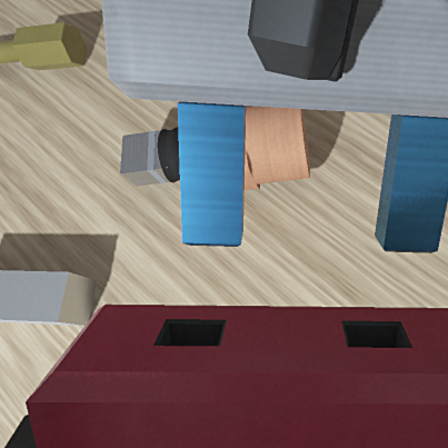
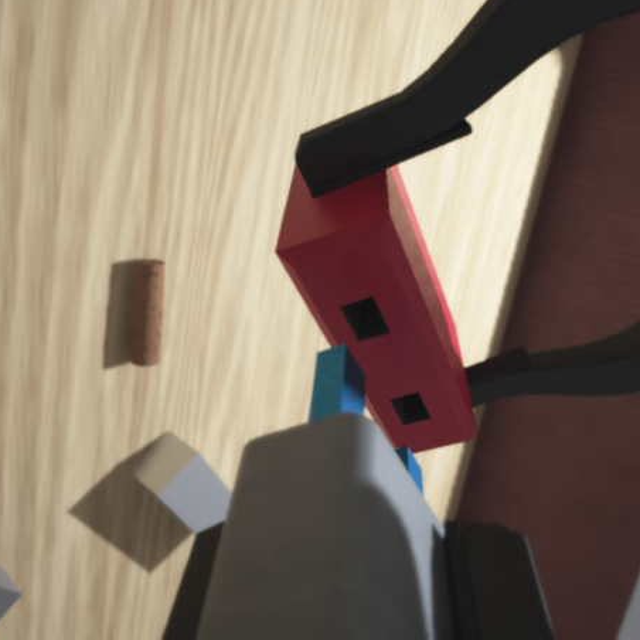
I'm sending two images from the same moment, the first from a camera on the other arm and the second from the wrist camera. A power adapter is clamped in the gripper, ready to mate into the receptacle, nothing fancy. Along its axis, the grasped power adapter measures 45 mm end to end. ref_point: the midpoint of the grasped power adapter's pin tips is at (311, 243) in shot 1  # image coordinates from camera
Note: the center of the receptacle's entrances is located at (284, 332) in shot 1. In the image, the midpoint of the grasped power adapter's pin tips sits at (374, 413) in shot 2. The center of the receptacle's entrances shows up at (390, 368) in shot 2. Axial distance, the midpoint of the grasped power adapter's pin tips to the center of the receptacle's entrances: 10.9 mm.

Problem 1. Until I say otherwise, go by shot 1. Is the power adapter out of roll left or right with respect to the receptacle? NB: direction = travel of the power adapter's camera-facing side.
right

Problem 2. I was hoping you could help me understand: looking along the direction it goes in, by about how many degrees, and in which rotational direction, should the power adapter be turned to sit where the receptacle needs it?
3° clockwise

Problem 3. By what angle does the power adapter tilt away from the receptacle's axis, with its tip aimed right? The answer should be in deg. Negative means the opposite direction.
-2

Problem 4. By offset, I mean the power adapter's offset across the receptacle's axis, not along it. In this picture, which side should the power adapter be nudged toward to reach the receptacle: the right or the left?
It should be nudged toward the left.

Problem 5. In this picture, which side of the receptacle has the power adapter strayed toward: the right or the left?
It has strayed toward the right.

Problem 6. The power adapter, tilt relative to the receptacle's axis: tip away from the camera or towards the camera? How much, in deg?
0°

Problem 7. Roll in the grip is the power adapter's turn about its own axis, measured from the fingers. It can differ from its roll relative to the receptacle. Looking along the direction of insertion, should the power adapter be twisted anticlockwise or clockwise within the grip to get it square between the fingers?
clockwise

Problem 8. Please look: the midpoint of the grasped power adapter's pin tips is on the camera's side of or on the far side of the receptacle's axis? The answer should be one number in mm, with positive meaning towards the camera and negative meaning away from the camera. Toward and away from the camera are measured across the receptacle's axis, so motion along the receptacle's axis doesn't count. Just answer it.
-2

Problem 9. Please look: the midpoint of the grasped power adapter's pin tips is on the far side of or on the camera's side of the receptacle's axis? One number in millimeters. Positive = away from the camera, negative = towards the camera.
+2

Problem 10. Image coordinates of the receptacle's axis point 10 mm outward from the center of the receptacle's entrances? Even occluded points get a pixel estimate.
(285, 257)

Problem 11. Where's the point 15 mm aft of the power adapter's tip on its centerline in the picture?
(322, 109)

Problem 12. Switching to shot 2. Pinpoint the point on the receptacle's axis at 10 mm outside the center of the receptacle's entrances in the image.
(392, 418)

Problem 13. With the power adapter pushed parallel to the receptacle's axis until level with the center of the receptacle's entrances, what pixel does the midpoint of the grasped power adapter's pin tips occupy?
(373, 358)

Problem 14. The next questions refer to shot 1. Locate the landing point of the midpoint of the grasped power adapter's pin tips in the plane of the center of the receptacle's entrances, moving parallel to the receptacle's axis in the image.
(307, 324)

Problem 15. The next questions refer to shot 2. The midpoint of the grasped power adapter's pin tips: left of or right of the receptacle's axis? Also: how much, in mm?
left, 3 mm
